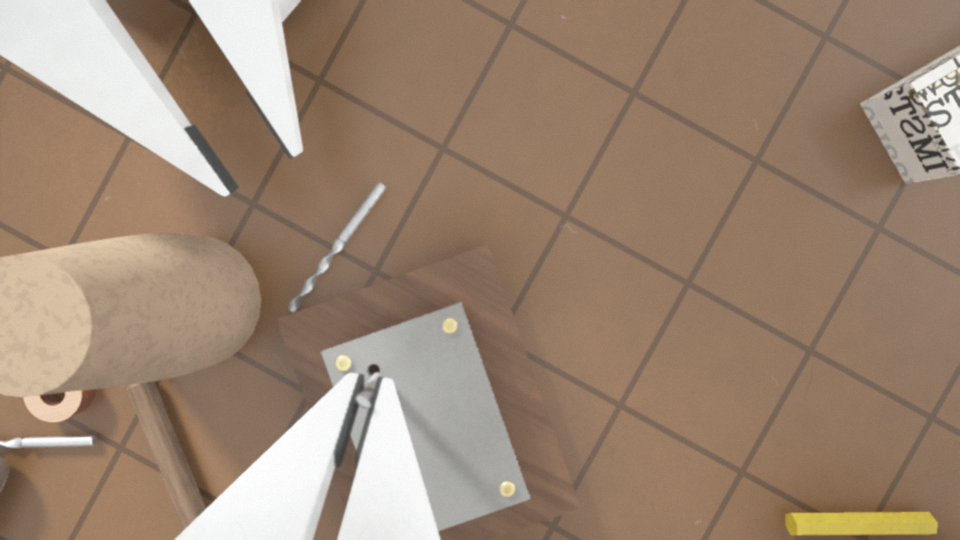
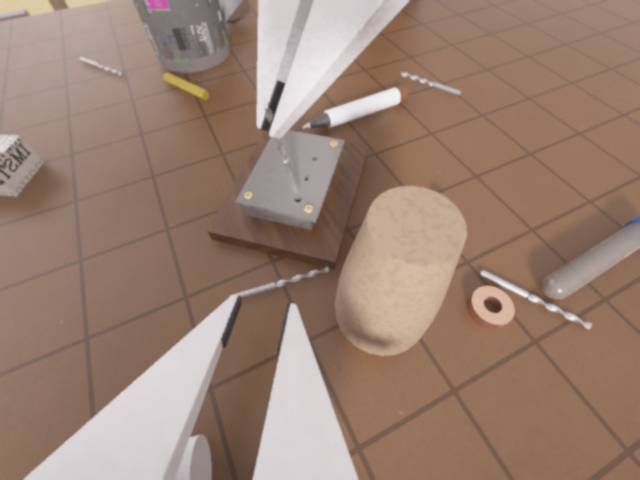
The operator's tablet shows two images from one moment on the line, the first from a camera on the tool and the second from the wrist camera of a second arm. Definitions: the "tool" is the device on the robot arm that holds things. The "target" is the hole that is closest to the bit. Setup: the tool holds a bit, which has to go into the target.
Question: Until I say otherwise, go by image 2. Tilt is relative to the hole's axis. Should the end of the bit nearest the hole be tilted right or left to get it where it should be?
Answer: left
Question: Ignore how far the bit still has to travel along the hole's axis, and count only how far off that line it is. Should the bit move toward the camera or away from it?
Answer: toward
